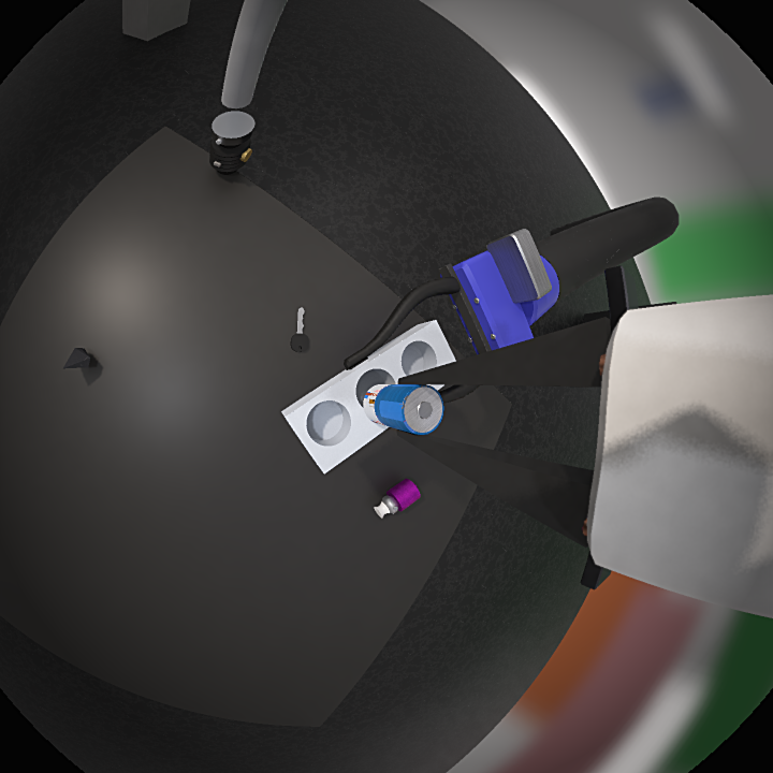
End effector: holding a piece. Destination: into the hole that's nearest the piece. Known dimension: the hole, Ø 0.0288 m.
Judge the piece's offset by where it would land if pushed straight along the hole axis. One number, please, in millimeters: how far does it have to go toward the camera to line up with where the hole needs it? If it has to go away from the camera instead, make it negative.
+4.6 mm

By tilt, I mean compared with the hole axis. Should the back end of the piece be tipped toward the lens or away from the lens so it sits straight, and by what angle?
Toward the lens, 1.7°

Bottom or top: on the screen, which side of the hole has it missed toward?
bottom

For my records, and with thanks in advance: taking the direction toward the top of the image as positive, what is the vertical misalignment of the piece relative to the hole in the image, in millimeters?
-7.9 mm

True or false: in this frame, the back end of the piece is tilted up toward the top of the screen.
True

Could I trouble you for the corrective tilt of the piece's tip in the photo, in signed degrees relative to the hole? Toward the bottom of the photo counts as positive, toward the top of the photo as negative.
-2.2°
